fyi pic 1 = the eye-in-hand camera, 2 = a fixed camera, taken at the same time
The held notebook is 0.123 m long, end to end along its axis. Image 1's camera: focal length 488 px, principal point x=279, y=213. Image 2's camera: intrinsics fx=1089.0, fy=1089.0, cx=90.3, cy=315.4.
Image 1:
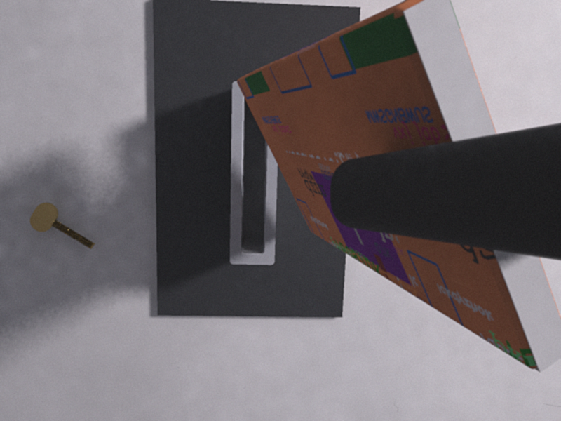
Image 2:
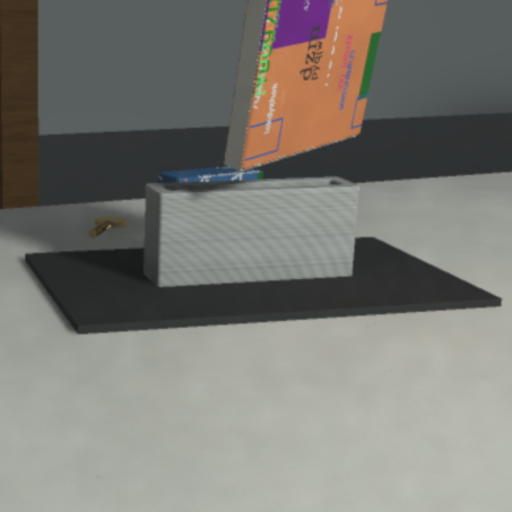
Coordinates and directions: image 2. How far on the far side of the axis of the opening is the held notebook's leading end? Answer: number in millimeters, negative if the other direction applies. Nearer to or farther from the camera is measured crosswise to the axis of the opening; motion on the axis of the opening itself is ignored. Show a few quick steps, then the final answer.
Tip at x=294, y=148, opening at x=252, y=184
Gap along the axis ≈ 15.4 mm
Pushed straight in, it lands at x=291, y=189
Its miss has a component of 3.5 px toward the camera
Scale that way ≈ 0.49 px/mm
Offset = 3.5 / 0.49 = 7.1 mm
Answer: -7.1
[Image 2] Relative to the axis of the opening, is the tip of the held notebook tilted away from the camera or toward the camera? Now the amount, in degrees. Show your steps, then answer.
If it were straight, the held notebook would be seen about 81° from end-on
It's seen about 70° from end-on
Its tail end leans 81 - 70 = 11° toward the camera, so its tip points away from the camera
Answer: Away, 11°
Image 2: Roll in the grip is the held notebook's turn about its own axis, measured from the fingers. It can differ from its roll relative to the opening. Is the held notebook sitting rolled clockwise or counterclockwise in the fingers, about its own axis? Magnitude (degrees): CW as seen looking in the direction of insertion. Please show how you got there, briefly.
Across its tip, its midline runs from x=286, y=145 to x=302, y=152
Square in the fingers, that would run from x=290, y=145 to x=298, y=152
So it's rolled about 29° counterclockwise
Answer: Counterclockwise, 29°
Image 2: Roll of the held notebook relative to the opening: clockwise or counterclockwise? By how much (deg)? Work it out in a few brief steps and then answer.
Across its tip, its midline runs from x=286, y=145 to x=302, y=152
Matched to the opening, that would run from x=290, y=145 to x=298, y=152
So it's rolled about 29° counterclockwise
Answer: Counterclockwise, 29°
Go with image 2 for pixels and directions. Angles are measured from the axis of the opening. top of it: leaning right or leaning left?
right
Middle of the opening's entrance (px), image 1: x=254, y=176
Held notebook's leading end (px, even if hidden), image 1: x=285, y=155
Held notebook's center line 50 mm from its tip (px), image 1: x=331, y=164
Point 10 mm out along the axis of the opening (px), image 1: x=254, y=179
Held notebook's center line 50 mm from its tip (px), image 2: x=318, y=13
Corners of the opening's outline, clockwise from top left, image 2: x=161, y=185, x=331, y=179, x=343, y=184, x=169, y=190
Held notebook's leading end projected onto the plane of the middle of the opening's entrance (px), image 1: x=283, y=152
